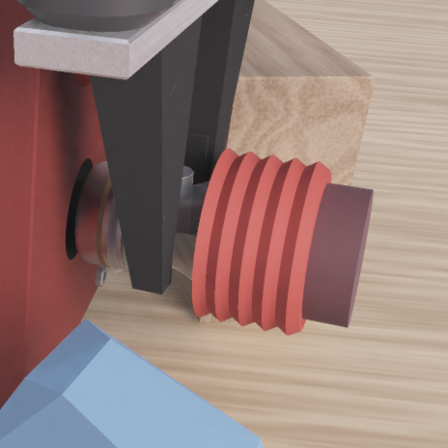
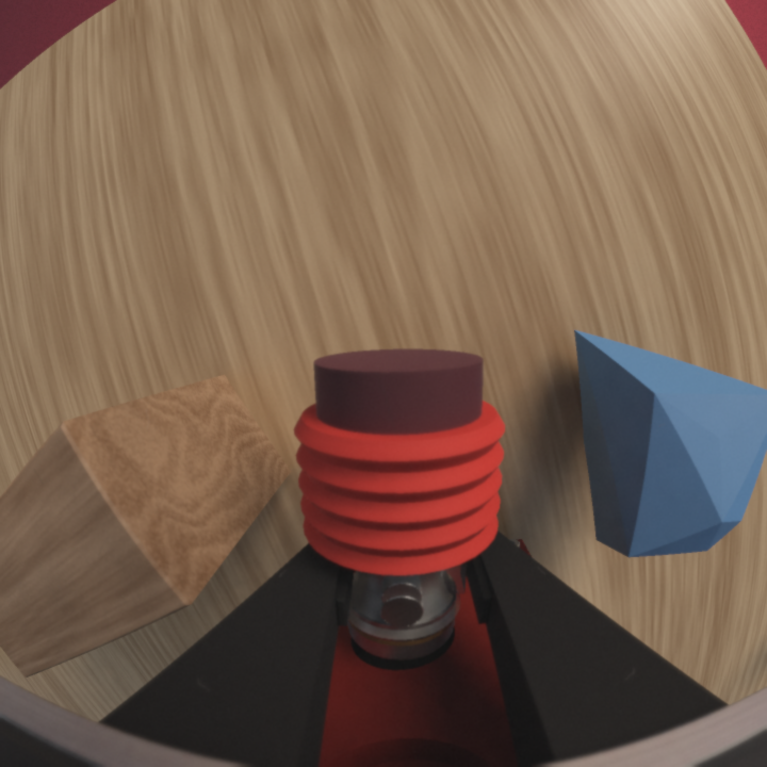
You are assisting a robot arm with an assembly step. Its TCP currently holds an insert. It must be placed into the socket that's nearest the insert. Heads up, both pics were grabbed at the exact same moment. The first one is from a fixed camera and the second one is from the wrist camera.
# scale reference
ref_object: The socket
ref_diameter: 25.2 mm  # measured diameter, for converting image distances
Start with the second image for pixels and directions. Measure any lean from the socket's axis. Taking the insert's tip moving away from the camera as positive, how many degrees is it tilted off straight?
4.3°
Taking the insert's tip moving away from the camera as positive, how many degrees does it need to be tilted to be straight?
-4.3°
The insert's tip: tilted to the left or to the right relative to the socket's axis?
Left
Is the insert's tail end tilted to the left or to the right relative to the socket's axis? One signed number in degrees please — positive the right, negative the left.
6.0
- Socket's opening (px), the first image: x=80, y=209
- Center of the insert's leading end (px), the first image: x=93, y=211
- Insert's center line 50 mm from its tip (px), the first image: x=301, y=248
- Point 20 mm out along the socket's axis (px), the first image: x=160, y=224
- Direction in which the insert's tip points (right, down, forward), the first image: [-0.93, -0.17, 0.33]
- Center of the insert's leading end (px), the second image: x=401, y=624
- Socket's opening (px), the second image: x=402, y=634
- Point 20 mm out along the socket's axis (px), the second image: x=392, y=568
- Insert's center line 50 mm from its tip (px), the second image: x=399, y=425
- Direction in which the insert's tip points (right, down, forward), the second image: [0.02, 0.98, 0.19]
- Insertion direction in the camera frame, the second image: [0.13, 0.98, 0.12]
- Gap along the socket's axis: 3.3 mm
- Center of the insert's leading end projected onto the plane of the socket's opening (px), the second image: x=402, y=634
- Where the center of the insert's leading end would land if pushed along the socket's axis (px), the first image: x=80, y=209
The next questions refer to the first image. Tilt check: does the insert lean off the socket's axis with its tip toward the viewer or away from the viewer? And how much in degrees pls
Away, 7.4°
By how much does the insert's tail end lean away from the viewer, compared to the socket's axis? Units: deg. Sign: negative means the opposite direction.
-7.4
